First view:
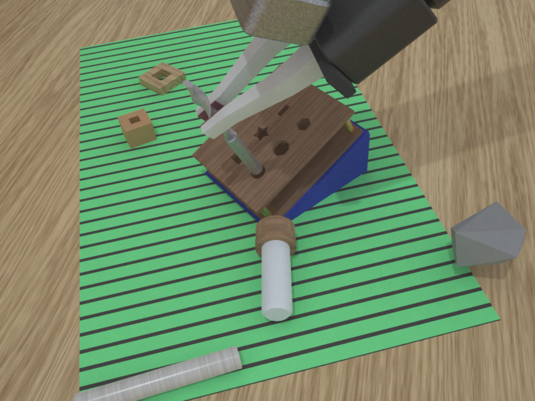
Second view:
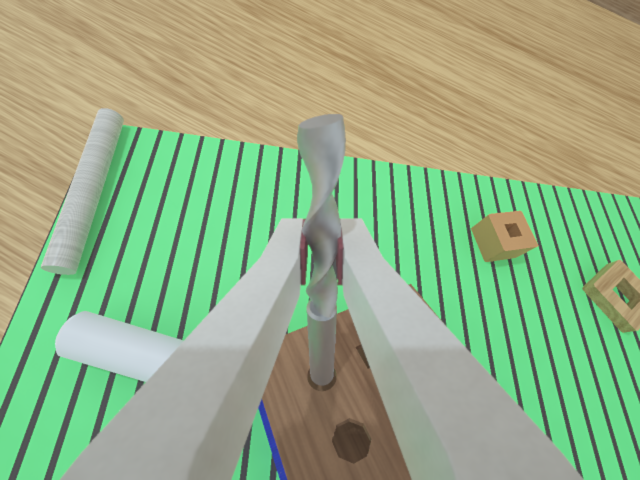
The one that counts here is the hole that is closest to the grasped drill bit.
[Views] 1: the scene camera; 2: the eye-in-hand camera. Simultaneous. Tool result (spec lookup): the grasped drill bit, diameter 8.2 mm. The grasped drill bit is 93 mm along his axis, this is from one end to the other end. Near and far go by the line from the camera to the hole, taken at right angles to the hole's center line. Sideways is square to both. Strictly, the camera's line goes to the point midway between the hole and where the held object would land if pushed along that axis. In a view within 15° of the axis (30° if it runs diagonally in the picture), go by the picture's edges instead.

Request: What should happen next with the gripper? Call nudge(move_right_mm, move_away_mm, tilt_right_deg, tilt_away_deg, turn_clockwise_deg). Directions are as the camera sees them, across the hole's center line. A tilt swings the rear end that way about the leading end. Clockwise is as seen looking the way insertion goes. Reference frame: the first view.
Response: nudge(-0.4, 0.1, 0, 0, 0)
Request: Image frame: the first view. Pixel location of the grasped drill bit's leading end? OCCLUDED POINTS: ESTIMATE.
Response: (257, 169)
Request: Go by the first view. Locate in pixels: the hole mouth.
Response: (257, 171)
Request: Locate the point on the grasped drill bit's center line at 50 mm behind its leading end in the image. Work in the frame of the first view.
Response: (223, 128)
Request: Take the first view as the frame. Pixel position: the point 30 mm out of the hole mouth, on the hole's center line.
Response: (239, 148)
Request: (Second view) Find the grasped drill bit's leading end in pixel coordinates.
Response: (321, 374)
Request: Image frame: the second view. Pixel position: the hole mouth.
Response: (321, 376)
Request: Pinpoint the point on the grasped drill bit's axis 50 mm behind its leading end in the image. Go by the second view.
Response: (321, 287)
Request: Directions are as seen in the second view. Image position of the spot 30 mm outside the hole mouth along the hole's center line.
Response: (321, 332)
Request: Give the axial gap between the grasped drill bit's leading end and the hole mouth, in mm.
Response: 2.1 mm
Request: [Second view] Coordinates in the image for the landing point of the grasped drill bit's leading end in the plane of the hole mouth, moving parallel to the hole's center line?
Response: (321, 377)
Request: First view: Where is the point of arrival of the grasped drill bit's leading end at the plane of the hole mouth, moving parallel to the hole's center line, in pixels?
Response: (258, 171)
